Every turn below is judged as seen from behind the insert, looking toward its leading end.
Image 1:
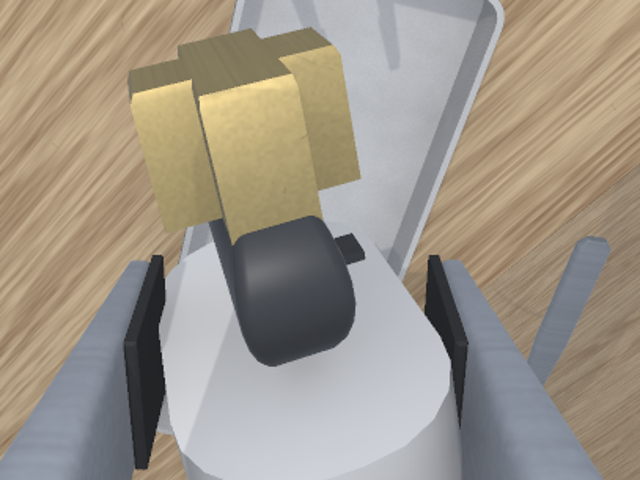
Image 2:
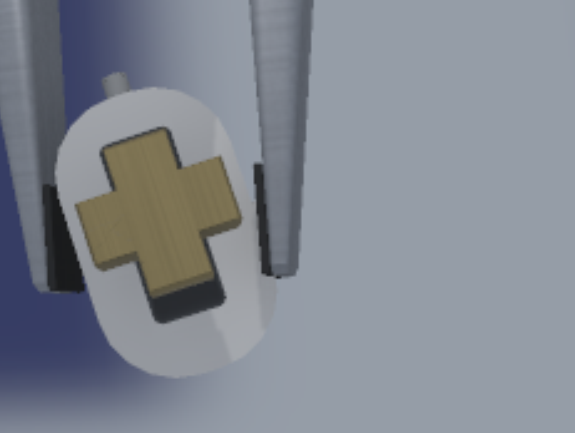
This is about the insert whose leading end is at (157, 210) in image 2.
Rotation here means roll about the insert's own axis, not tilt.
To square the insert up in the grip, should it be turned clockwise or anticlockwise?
Anticlockwise
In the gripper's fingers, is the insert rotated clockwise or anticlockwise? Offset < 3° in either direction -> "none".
Clockwise
